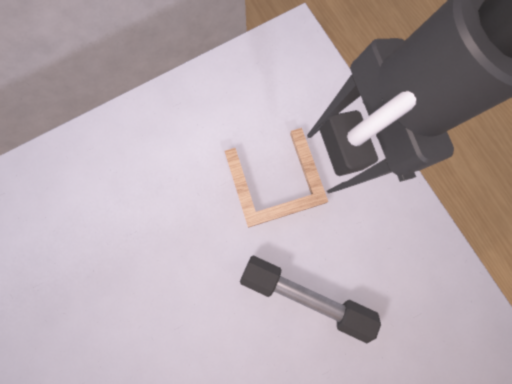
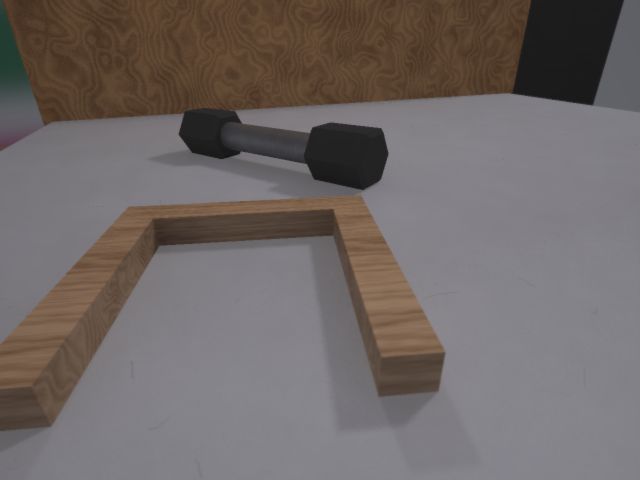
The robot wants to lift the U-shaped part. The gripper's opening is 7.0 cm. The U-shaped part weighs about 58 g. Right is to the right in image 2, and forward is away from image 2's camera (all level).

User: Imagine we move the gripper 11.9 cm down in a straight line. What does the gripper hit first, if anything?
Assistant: The U-shaped part
